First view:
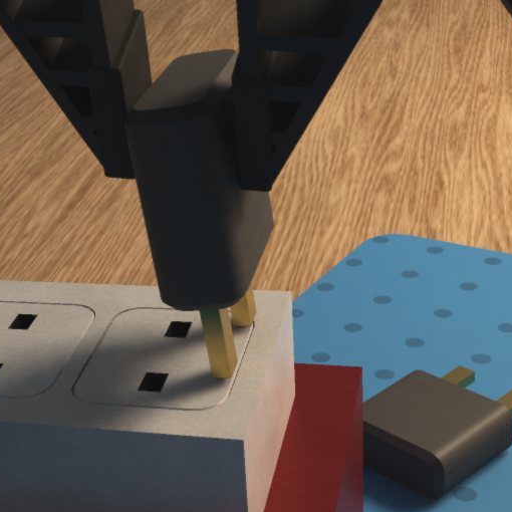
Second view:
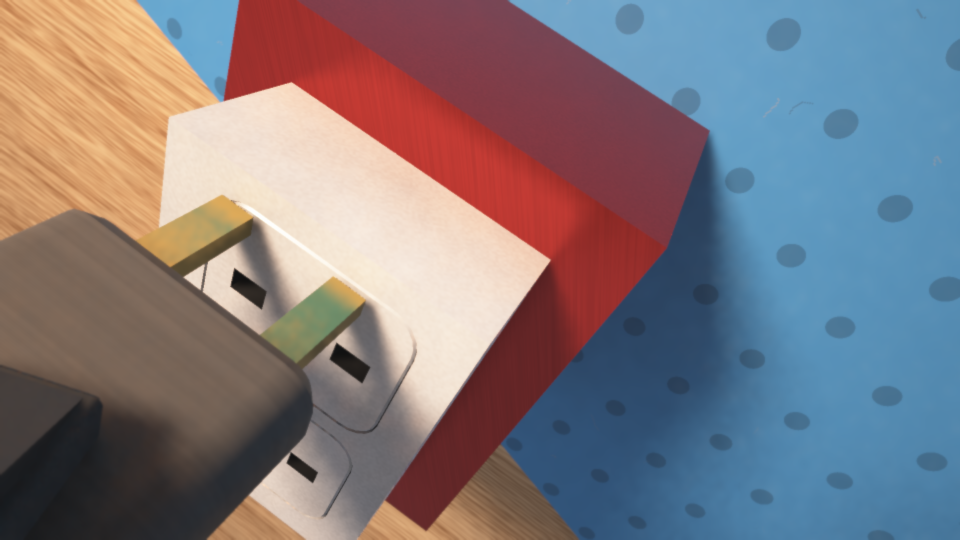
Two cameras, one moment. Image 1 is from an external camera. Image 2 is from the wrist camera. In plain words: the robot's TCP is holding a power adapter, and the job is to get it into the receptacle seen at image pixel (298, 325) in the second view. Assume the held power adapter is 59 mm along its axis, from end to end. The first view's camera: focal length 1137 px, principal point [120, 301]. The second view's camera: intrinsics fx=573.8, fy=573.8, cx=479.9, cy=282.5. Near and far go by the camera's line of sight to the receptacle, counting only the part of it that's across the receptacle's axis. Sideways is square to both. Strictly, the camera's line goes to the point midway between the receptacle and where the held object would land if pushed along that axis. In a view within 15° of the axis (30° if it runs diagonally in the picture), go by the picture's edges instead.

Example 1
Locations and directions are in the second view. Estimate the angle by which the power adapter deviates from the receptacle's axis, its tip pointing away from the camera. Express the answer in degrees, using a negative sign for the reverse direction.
-6
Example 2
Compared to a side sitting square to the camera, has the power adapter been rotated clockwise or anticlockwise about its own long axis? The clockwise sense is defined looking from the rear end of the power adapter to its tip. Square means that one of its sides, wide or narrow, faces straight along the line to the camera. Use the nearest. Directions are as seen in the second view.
Anticlockwise
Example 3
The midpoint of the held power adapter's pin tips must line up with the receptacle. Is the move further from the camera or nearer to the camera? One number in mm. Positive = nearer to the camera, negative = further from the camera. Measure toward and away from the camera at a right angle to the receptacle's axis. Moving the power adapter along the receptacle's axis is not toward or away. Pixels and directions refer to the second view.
-11
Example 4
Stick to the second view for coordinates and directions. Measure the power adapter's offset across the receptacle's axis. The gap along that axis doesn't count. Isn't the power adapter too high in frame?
Yes
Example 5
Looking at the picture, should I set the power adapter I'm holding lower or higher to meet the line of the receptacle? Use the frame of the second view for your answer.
lower
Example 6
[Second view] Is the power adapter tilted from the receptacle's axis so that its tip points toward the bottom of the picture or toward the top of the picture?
Up
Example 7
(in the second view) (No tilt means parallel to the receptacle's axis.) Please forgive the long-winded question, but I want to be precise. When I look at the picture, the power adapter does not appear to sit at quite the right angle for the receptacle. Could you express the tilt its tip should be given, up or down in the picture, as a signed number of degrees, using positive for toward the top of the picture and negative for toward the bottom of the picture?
-2°
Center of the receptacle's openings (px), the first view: [166, 354]
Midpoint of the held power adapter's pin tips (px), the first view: [236, 345]
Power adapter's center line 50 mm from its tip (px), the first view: [194, 120]
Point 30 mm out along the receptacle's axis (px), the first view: [153, 225]
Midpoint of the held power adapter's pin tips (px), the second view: [293, 253]
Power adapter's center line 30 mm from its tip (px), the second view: [117, 377]
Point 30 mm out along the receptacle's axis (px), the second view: [146, 446]
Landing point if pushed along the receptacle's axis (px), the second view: [295, 252]
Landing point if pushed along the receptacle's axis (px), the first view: [236, 347]
